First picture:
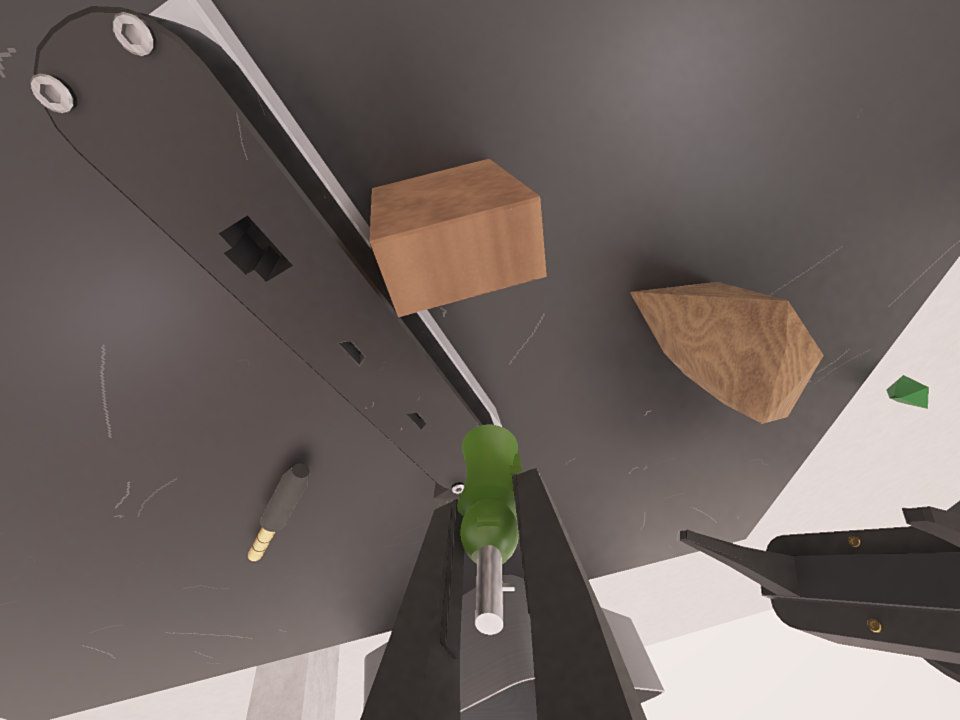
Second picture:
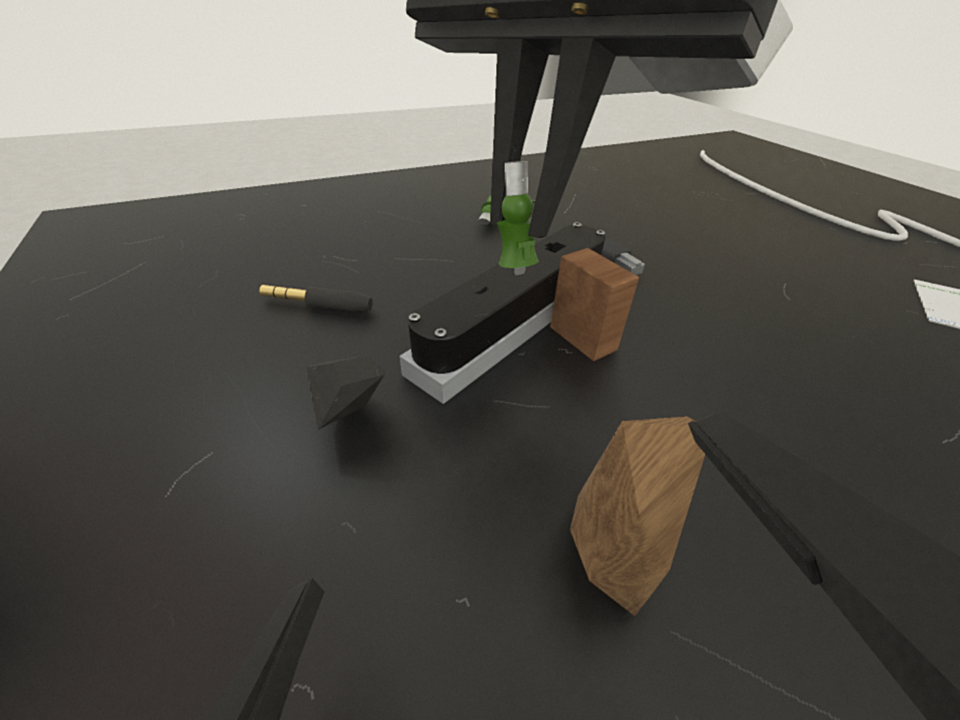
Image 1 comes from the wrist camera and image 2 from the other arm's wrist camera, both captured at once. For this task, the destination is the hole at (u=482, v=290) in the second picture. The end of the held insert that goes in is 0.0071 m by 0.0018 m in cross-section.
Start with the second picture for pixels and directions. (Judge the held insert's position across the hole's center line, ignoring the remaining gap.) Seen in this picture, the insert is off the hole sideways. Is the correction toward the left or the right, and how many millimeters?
Toward the left, 16 mm

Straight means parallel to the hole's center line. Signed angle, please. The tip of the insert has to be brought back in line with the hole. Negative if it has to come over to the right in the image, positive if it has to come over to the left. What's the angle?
6°

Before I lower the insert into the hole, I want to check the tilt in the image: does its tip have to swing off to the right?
No

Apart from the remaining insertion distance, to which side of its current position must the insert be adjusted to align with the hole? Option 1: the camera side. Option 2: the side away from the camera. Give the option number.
2

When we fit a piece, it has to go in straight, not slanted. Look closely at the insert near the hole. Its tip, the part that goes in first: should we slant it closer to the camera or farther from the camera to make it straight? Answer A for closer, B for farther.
B

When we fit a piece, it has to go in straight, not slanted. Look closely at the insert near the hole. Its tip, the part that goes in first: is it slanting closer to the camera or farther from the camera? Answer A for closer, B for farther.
A
